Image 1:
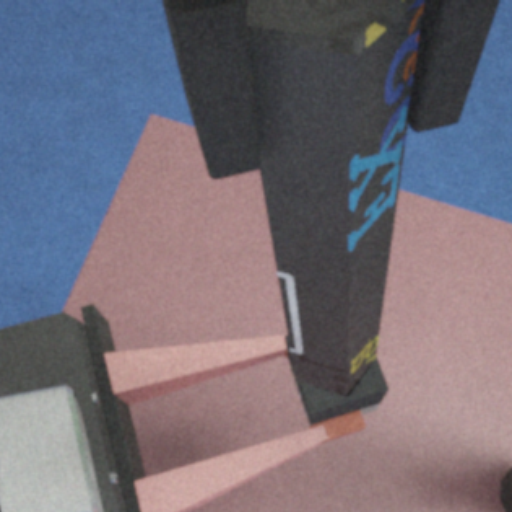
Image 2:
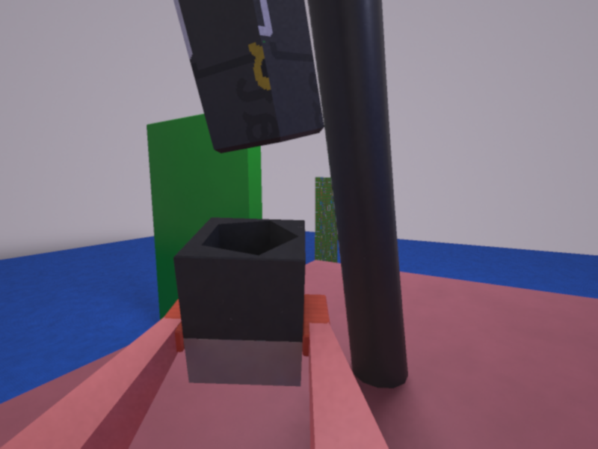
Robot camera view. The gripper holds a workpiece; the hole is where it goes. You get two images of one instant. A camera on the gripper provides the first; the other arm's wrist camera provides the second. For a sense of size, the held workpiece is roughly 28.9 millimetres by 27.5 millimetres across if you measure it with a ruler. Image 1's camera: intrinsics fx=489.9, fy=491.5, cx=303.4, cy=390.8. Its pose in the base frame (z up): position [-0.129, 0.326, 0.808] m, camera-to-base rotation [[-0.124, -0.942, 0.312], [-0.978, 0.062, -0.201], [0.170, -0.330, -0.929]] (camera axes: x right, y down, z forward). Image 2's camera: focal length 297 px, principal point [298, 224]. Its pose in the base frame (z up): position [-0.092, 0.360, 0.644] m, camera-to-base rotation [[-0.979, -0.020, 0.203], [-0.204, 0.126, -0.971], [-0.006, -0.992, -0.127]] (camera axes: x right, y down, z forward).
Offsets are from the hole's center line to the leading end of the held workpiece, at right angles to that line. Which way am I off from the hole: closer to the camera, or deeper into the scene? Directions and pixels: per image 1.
Closer to the camera.
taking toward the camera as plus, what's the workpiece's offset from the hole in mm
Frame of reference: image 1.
+8.3 mm
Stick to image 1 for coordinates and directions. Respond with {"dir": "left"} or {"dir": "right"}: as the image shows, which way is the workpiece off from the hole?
{"dir": "left"}
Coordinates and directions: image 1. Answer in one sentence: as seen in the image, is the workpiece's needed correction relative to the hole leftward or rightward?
Its needed correction is rightward.
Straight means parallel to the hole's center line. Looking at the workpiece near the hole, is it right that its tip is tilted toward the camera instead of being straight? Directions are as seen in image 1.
Yes
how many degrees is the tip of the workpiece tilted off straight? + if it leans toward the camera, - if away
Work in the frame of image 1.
+11.7°
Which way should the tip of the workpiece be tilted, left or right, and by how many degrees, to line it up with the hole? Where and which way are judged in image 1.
Left, 4.3 degrees
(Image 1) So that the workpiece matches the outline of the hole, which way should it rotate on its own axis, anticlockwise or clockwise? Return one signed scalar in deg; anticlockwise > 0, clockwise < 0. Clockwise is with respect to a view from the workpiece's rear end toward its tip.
0.7
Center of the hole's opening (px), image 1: [335, 361]
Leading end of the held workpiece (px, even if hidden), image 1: [331, 359]
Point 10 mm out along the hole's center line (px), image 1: [337, 354]
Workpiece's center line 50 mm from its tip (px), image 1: [329, 262]
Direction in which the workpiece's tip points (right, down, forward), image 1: [0.06, 0.44, 0.90]
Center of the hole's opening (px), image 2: [250, 234]
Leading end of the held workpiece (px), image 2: [268, 143]
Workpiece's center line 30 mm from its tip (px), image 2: [241, 14]
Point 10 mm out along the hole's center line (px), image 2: [249, 204]
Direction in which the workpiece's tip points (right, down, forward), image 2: [0.19, 0.93, 0.30]
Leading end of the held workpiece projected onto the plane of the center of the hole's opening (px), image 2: [269, 241]
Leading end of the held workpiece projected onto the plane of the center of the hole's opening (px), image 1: [329, 380]
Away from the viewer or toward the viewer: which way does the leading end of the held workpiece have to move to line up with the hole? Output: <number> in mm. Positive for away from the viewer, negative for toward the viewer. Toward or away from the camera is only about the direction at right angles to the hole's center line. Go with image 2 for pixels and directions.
6.0
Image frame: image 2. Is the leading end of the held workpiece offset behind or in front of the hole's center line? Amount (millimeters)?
In front, 6.0 mm
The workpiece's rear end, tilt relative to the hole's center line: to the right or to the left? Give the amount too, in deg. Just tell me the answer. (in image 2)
Left, 12.0°
